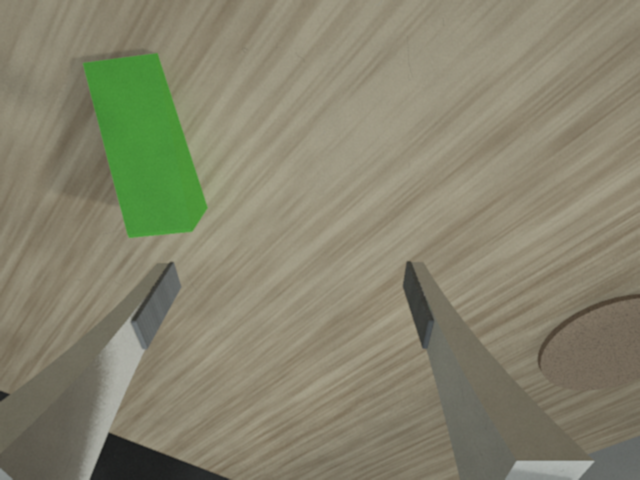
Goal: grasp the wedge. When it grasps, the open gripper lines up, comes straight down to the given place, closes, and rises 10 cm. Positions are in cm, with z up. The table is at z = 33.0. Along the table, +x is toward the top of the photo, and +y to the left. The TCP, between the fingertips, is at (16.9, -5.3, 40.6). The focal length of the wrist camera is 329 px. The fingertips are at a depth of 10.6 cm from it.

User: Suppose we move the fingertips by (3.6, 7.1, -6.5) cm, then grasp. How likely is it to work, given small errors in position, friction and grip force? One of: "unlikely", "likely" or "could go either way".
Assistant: could go either way
